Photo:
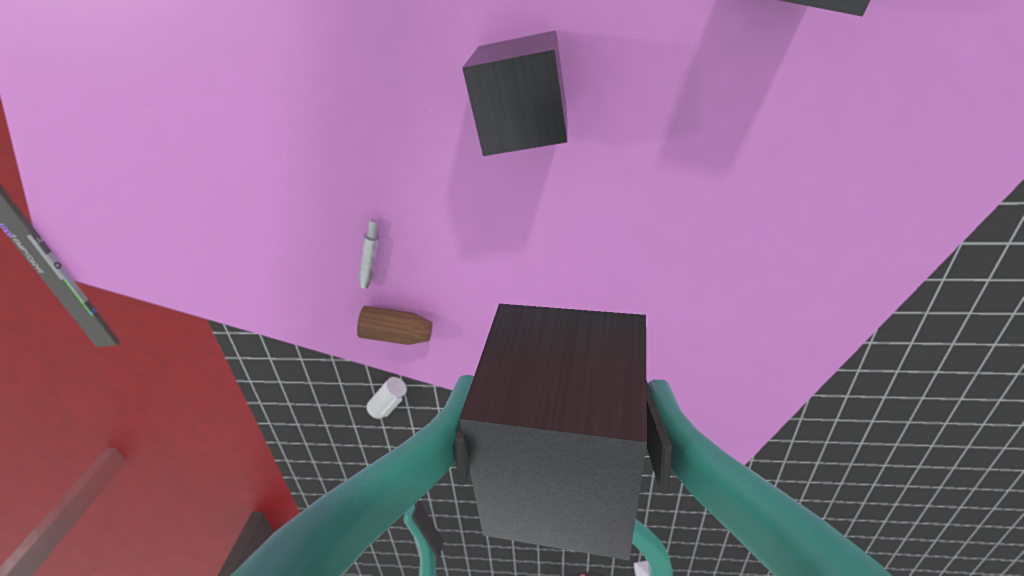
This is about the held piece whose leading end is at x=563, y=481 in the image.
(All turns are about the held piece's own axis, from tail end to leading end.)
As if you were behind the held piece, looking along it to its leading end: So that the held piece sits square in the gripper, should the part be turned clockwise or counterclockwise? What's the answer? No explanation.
Counterclockwise

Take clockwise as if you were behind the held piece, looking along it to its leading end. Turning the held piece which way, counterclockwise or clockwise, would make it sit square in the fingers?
Counterclockwise

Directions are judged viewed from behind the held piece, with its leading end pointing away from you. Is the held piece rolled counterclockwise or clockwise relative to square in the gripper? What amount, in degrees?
7° clockwise

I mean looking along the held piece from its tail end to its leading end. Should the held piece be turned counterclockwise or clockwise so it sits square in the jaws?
Counterclockwise
